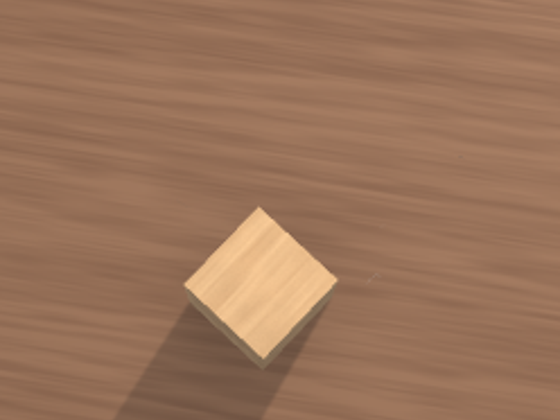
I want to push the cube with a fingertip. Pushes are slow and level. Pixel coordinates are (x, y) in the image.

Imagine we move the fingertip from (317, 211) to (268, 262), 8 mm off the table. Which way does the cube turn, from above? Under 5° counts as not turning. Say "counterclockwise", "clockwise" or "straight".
counterclockwise
